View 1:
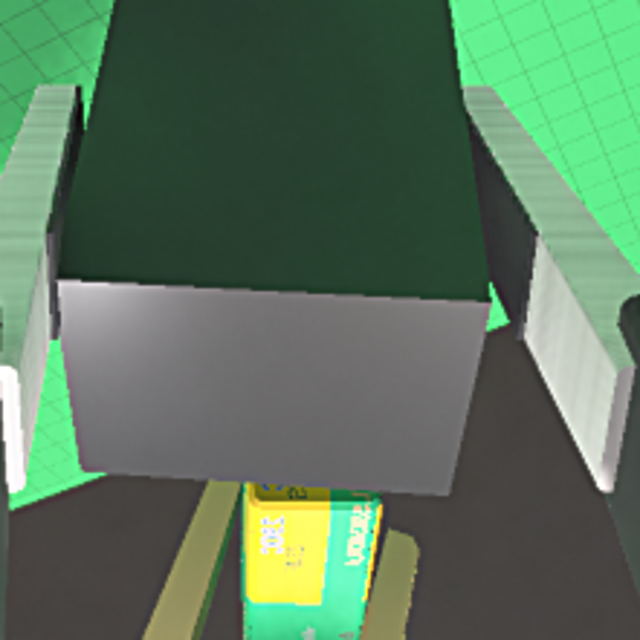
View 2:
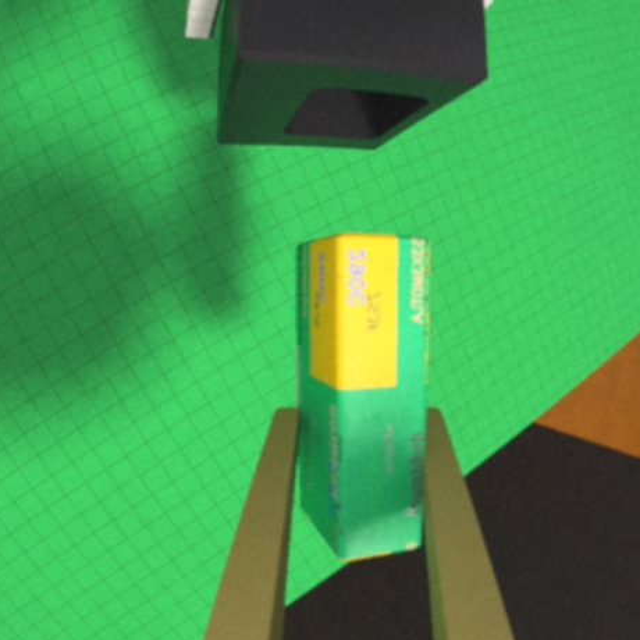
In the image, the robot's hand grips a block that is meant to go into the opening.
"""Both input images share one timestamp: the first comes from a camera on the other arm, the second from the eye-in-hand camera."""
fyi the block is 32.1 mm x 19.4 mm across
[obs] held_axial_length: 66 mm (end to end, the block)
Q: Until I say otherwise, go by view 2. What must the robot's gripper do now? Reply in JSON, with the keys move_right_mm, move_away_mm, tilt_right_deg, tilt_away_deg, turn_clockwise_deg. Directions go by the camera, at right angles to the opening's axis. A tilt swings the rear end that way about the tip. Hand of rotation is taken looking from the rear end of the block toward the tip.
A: {"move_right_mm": -1.6, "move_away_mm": -0.2, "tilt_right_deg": 0, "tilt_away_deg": 0, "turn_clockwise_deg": -4}

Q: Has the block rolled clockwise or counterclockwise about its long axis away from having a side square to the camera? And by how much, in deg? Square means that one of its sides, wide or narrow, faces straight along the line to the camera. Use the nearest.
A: Clockwise, 20.8°

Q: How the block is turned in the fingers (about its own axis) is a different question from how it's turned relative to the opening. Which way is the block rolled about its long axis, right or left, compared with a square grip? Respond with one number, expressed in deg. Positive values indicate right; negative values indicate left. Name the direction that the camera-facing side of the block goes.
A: 21.0
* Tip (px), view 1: (309, 411)
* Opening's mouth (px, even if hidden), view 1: (306, 294)
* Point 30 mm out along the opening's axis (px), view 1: (298, 420)
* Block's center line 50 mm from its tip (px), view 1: (296, 572)
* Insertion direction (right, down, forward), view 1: [-0.03, -0.75, -0.66]
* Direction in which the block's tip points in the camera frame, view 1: [-0.03, -0.75, -0.66]
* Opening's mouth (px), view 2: (349, 117)
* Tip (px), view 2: (356, 239)
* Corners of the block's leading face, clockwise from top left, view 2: (297, 243), (340, 232), (426, 236), (368, 244)
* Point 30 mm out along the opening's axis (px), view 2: (349, 251)
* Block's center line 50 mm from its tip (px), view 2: (356, 464)
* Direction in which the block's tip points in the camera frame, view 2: [0.00, -0.98, -0.22]
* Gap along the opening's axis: 27.3 mm
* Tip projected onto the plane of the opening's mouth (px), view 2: (356, 117)
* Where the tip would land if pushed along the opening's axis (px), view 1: (317, 296)
